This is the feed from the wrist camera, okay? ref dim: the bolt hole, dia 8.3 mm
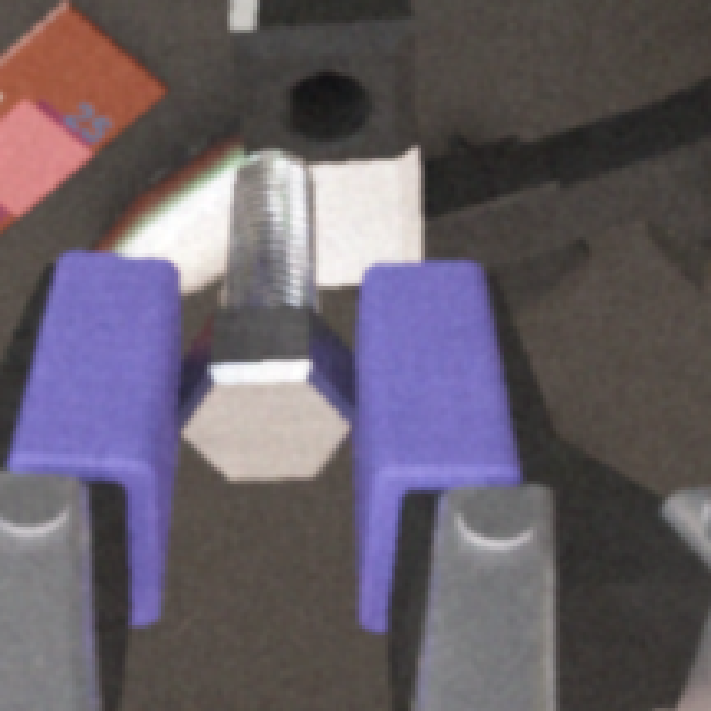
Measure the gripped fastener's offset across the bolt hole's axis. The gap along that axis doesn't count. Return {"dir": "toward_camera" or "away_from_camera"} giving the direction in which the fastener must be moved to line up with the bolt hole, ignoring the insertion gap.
{"dir": "toward_camera"}
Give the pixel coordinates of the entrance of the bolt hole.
(328, 110)
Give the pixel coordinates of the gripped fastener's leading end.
(273, 183)
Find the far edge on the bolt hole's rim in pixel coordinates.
(328, 145)
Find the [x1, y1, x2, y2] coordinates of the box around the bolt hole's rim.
[285, 74, 371, 145]
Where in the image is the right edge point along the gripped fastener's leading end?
(315, 183)
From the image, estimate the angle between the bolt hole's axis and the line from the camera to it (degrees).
34°
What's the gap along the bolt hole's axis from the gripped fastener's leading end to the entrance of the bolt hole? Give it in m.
0.0089 m
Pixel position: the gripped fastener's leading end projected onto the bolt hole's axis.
(330, 165)
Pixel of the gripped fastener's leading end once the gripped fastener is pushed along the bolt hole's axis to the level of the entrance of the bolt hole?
(274, 128)
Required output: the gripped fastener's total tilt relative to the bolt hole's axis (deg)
0°
